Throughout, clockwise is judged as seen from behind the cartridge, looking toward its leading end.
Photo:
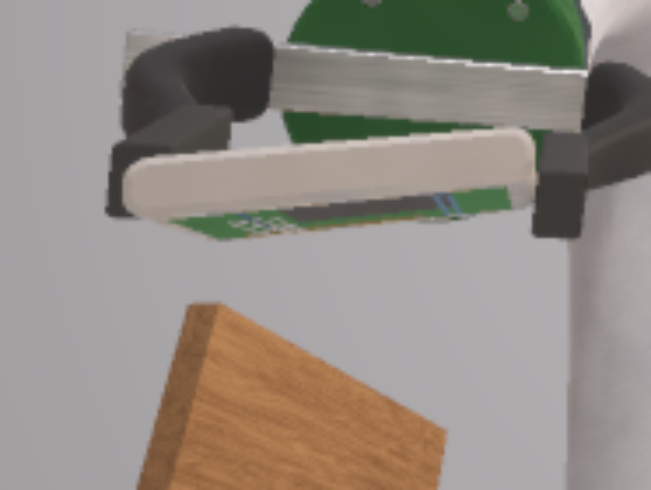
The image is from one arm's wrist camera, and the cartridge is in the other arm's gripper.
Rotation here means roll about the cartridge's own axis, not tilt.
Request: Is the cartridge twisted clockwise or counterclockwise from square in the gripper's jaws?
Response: Clockwise
